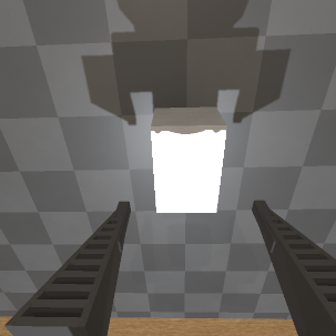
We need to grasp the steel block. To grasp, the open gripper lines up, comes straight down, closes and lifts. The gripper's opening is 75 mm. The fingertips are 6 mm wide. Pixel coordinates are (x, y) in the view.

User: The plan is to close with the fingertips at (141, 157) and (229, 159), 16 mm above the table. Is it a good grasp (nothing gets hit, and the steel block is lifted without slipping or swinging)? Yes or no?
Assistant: Yes
